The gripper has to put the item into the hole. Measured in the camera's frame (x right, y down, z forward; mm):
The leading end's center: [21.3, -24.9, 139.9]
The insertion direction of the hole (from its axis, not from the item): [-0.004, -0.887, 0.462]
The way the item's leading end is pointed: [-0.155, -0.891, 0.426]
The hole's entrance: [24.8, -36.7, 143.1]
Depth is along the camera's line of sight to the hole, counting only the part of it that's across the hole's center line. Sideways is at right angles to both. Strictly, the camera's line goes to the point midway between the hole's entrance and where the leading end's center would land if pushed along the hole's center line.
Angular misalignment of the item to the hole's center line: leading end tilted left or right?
left
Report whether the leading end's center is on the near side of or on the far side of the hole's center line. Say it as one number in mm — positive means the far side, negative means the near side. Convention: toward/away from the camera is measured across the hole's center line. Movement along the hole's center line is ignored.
1.8
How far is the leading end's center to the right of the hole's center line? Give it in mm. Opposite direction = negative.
-4.0
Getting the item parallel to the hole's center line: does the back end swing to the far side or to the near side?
near side
